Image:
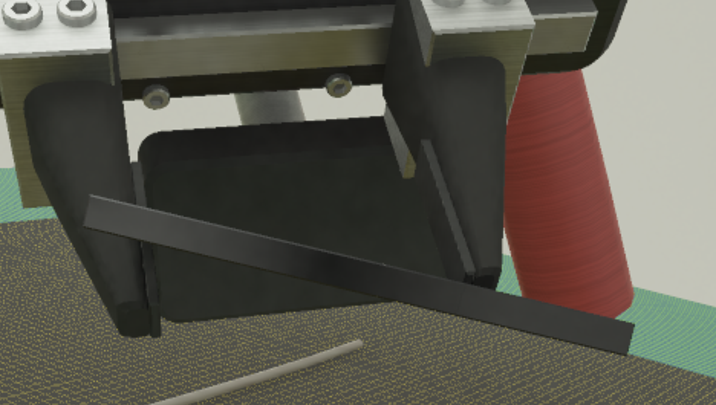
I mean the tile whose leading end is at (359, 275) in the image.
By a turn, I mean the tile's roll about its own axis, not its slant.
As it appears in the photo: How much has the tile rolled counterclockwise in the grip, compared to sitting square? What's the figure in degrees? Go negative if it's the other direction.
-19

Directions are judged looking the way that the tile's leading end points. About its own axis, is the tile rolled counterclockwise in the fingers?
yes
